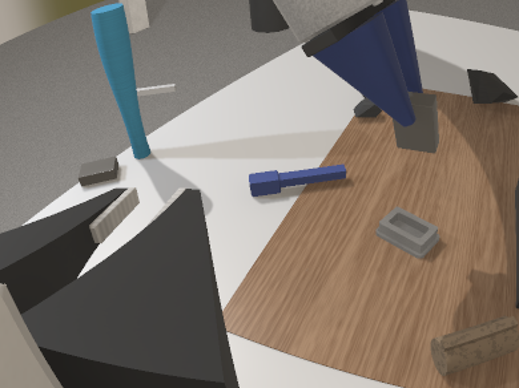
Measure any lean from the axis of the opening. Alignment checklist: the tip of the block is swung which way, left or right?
right
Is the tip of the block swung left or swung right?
It's swung right.
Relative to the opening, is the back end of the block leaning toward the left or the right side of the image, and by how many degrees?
Toward the left side, 8 degrees
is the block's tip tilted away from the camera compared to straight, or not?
yes
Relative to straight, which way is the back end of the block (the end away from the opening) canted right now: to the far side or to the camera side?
Camera side
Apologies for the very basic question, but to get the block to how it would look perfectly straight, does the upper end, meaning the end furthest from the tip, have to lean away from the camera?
Yes
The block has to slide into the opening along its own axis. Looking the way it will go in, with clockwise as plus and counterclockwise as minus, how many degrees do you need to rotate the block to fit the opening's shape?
+17°
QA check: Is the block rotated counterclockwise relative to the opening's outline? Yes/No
Yes
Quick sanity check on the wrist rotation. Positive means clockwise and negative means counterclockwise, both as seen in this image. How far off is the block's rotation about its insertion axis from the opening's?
-17°
